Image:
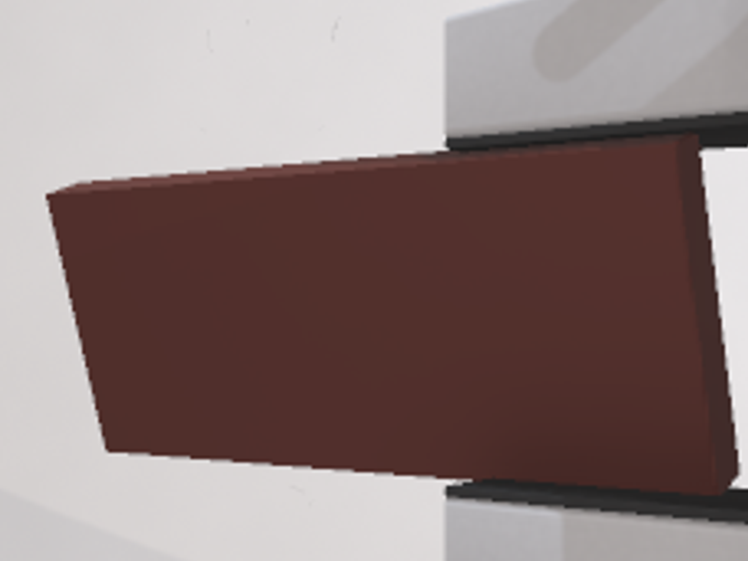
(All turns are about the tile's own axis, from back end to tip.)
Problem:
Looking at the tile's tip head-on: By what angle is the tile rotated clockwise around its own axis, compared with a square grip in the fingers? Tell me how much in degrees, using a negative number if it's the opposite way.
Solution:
18
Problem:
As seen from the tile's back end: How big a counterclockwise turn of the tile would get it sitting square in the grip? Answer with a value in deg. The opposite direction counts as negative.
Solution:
-18
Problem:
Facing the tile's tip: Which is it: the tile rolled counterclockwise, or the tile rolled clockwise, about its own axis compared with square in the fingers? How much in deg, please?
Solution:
18° clockwise
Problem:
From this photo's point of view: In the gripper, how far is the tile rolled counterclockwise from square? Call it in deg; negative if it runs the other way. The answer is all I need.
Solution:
18
